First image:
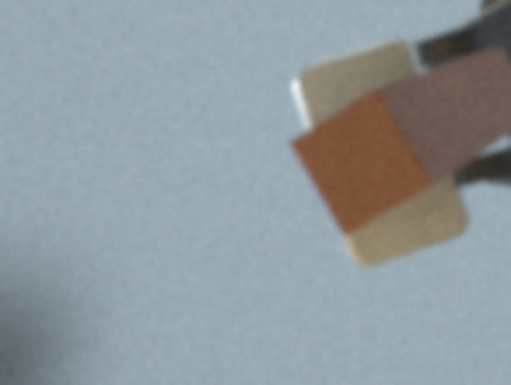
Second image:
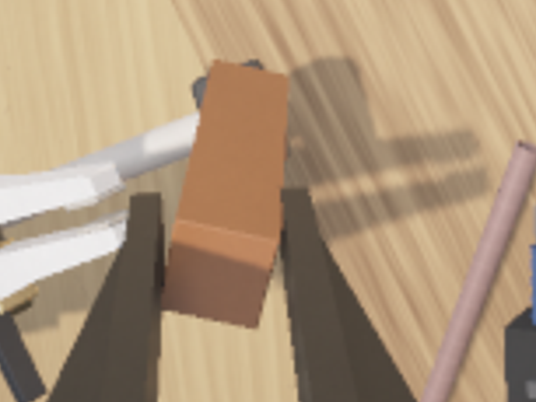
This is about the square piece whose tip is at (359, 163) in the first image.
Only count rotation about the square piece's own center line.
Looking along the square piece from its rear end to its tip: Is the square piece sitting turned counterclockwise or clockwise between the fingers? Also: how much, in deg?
Clockwise, 14 degrees

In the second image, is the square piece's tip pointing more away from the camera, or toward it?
Away

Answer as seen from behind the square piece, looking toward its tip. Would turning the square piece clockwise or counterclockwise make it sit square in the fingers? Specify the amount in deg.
Counterclockwise, 14 degrees

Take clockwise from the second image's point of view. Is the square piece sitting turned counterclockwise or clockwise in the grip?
Clockwise
